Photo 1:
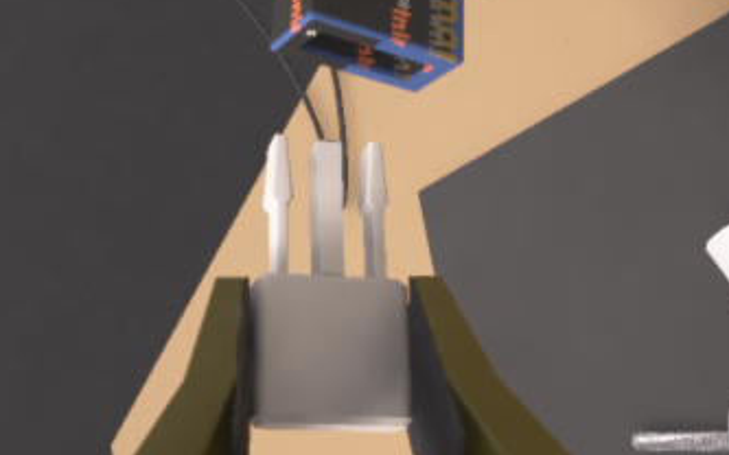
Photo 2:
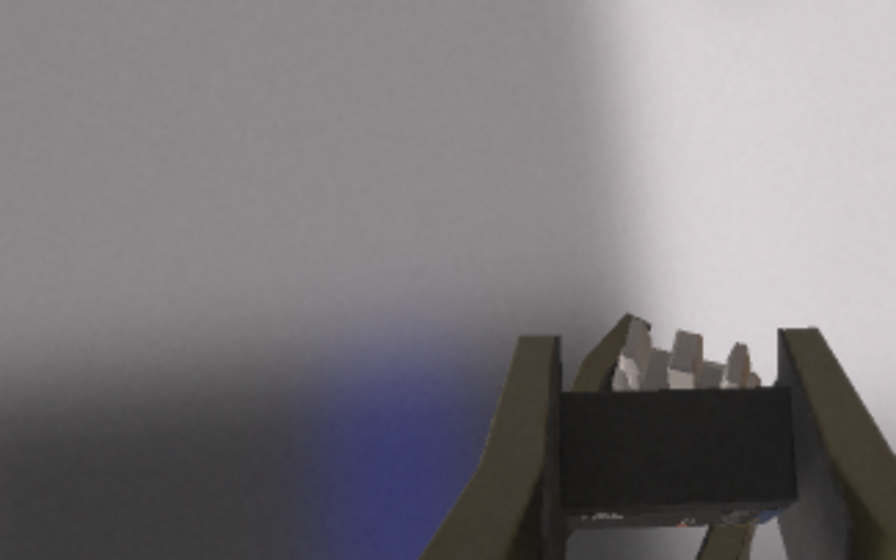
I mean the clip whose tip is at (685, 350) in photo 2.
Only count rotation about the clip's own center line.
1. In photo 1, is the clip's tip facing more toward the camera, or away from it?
away
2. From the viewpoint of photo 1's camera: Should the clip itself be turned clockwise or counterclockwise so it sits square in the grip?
counterclockwise
